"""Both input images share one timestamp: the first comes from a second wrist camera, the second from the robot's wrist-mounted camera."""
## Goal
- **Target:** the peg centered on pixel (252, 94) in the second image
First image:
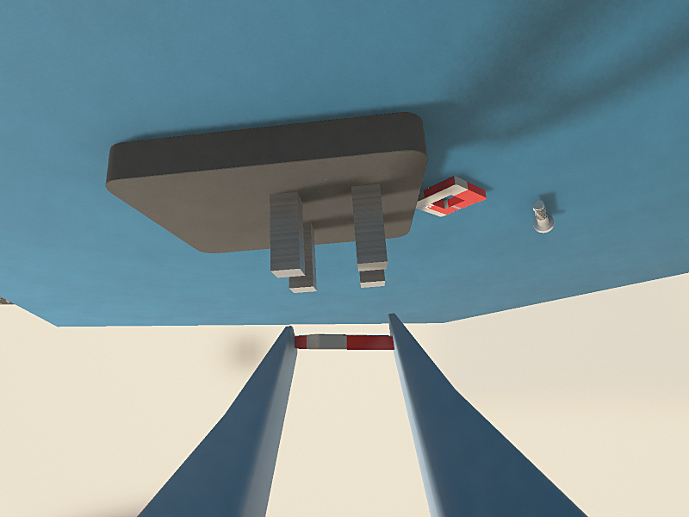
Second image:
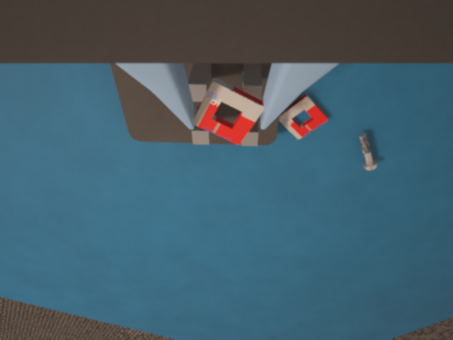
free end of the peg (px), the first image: [372, 266]
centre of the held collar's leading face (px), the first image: [342, 335]
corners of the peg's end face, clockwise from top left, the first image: [357, 263], [387, 261], [386, 268], [358, 271]
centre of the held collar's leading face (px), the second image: [228, 110]
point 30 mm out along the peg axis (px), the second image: [252, 122]
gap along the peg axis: 25.7 mm
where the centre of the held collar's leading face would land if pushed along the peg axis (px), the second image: [230, 87]
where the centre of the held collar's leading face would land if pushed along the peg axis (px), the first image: [337, 266]
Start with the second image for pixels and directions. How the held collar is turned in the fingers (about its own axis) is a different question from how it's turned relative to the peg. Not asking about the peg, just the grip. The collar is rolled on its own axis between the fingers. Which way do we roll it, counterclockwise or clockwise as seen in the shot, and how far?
Counterclockwise, 25.9°
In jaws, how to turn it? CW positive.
-25.9°
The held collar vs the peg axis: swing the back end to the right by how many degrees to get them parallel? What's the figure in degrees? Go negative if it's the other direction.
4.3
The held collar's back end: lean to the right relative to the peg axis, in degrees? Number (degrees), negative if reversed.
-4.3
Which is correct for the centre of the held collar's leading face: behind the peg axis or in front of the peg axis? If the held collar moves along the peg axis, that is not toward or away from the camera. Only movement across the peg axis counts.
in front
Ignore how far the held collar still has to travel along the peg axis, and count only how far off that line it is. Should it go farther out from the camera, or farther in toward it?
Farther out from the camera, 4.2 mm.
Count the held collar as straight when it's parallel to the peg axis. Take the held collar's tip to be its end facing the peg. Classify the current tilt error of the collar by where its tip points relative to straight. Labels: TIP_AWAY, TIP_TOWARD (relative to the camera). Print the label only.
TIP_TOWARD
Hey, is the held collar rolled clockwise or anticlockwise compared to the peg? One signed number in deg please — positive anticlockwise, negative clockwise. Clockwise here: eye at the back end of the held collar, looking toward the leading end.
-26.2
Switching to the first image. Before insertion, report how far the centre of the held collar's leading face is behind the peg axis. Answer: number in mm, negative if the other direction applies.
-3.8
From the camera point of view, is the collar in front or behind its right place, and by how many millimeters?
In front, 3.8 mm
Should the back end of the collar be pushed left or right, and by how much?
Right, 4.2°
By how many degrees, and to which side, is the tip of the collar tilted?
4.2° to the right
